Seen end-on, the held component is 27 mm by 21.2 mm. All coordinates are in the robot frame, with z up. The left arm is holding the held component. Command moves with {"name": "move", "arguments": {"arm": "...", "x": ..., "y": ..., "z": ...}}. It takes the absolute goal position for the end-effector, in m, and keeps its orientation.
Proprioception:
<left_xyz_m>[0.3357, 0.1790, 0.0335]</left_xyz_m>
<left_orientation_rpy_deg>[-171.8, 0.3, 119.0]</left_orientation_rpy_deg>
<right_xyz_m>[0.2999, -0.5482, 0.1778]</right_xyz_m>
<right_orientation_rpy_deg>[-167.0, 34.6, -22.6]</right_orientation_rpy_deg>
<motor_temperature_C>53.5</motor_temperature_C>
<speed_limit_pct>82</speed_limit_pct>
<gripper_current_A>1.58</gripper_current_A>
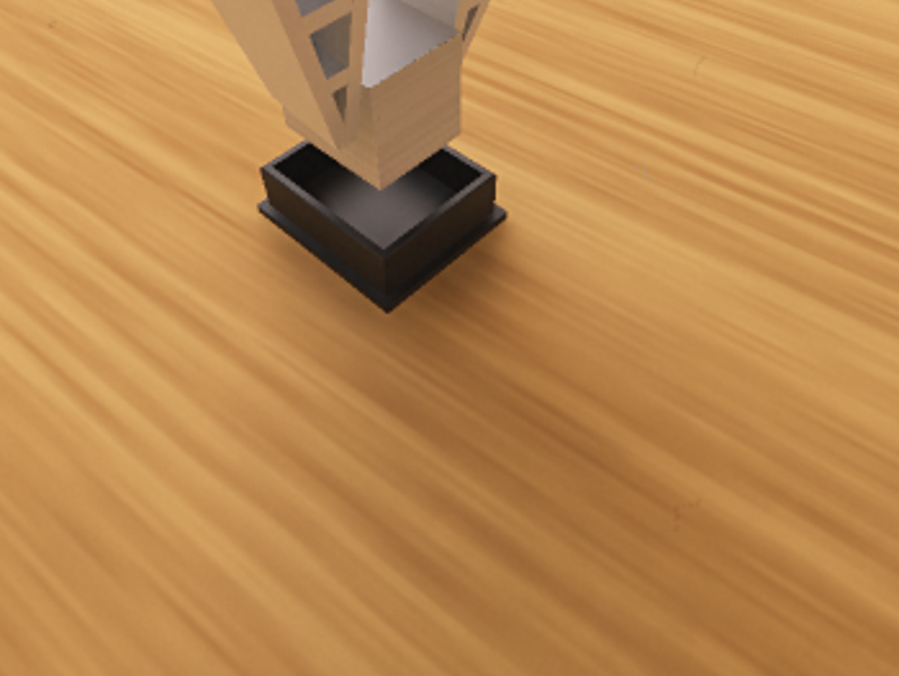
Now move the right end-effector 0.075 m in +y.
{"name": "move", "arguments": {"arm": "right", "x": 0.2999, "y": -0.4732, "z": 0.1778}}

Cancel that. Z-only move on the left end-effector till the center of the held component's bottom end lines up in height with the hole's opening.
{"name": "move", "arguments": {"arm": "left", "x": 0.3357, "y": 0.1790, "z": 0.0232}}
